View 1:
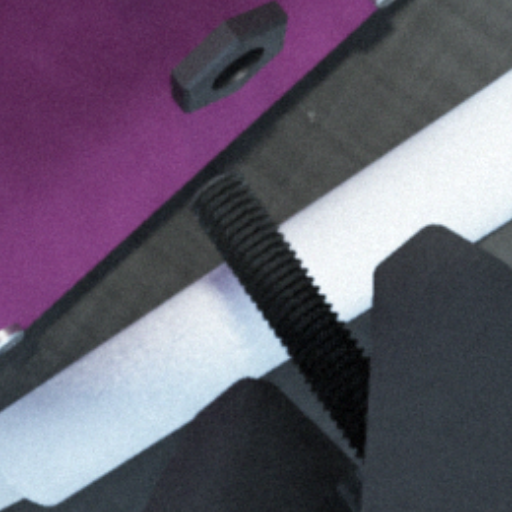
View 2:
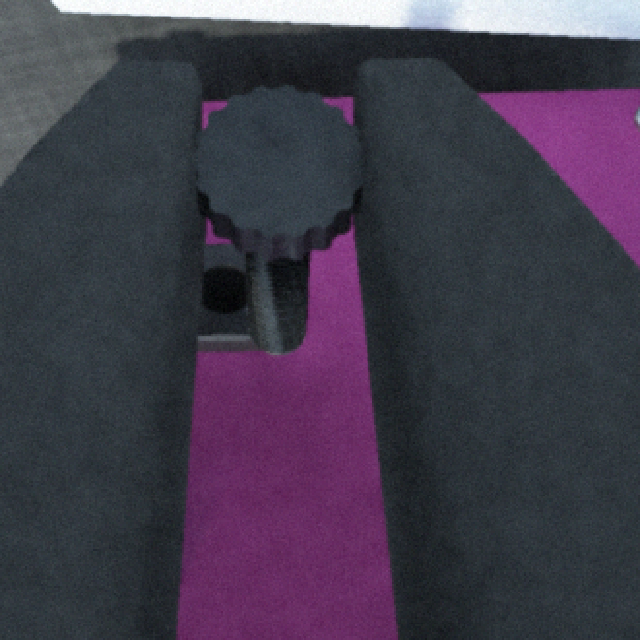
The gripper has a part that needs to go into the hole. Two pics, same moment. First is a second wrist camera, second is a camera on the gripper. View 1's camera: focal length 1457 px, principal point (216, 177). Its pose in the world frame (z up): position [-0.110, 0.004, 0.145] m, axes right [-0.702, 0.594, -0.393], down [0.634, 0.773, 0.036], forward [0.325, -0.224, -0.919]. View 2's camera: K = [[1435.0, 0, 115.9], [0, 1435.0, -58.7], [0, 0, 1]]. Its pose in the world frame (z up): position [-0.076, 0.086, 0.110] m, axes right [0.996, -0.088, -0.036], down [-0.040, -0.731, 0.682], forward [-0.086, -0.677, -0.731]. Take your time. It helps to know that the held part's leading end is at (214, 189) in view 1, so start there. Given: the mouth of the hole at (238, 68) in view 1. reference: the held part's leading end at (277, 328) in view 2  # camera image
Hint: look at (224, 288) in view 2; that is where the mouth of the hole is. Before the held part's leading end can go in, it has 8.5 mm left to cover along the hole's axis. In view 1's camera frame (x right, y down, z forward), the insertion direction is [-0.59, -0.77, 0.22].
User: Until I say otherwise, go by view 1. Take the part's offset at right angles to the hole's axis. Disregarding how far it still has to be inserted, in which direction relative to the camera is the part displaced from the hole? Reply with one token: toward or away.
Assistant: toward

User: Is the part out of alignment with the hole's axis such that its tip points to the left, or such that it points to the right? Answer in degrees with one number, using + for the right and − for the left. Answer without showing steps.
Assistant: 3

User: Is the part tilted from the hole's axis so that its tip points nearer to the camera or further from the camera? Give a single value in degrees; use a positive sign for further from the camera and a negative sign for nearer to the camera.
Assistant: 7

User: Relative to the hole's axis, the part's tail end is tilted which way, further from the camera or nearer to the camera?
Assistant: Nearer
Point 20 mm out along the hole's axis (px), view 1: (389, 261)
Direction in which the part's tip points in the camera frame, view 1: [-0.53, -0.78, 0.34]
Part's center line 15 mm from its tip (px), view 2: (278, 242)
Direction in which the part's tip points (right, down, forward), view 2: [0.08, 0.63, 0.77]
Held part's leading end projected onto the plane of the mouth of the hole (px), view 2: (278, 381)
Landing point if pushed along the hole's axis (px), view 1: (148, 103)

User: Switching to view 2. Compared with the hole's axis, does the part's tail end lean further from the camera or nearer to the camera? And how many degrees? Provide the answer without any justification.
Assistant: Nearer, 8 degrees

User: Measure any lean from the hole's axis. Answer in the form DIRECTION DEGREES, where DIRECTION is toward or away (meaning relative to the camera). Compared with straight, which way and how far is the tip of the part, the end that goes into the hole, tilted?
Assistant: away 8

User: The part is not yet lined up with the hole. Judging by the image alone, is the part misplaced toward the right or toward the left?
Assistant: Toward the right
